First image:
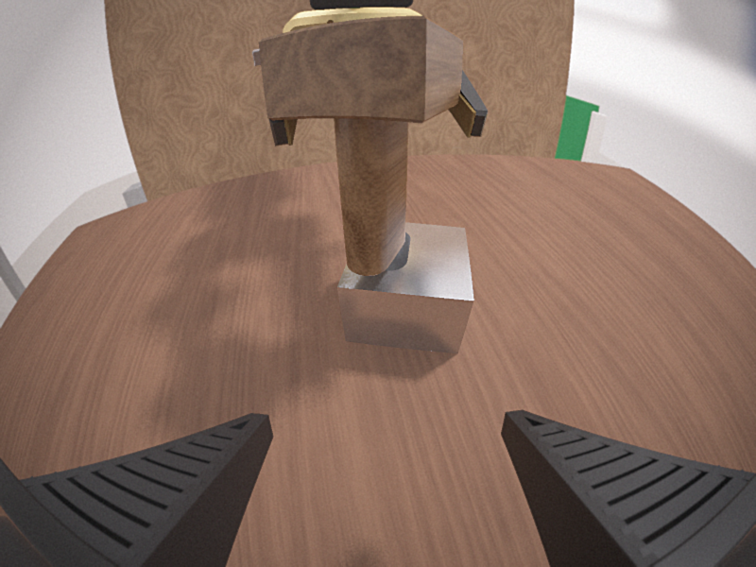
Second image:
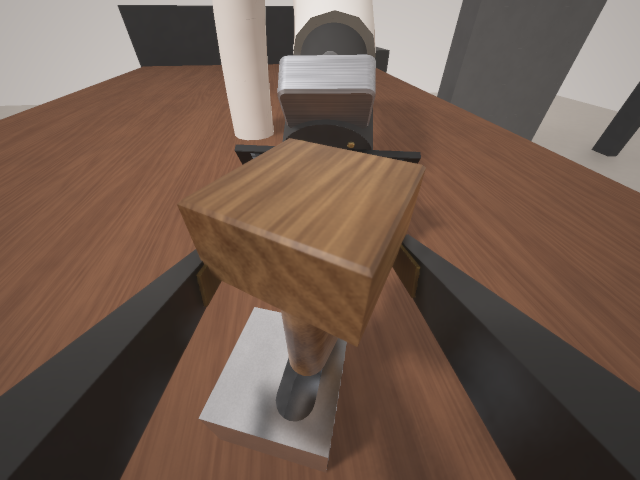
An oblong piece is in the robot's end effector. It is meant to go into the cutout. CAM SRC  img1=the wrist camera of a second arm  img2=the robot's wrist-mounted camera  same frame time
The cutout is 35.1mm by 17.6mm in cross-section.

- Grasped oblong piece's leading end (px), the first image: x=377, y=252
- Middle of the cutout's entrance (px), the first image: x=390, y=247
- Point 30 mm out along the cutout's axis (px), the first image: x=391, y=190
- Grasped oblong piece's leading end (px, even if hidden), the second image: x=316, y=341
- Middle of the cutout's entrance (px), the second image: x=301, y=377
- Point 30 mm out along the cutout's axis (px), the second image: x=297, y=346
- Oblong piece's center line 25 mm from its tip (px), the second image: x=316, y=312
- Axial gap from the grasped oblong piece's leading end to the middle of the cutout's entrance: 8 mm
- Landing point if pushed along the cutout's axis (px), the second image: x=316, y=348
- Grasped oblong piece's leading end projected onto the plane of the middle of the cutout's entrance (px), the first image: x=377, y=266

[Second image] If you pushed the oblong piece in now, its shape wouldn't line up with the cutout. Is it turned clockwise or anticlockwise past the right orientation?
It's turned clockwise past it.

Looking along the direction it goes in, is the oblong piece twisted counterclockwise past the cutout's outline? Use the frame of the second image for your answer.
No.

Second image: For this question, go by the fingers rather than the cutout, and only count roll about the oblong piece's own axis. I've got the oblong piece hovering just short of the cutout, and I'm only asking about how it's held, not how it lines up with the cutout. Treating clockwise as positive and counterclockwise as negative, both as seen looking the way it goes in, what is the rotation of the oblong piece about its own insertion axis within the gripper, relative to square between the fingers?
31°

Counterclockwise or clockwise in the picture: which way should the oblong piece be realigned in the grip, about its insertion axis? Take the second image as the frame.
counterclockwise

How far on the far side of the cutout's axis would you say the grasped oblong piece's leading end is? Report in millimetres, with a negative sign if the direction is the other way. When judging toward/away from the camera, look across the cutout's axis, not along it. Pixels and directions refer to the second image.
13

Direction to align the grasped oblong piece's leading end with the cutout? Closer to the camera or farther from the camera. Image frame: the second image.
Closer

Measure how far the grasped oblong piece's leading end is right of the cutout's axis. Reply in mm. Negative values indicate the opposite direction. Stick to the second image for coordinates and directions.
8

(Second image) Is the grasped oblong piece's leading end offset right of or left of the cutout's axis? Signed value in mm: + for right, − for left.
8

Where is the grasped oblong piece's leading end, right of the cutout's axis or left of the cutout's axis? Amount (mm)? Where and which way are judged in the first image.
6 mm left

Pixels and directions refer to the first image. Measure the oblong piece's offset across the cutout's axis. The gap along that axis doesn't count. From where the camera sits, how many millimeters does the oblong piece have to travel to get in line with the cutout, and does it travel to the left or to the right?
6 mm, to the right

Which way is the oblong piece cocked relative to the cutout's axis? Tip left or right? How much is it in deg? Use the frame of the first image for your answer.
0°
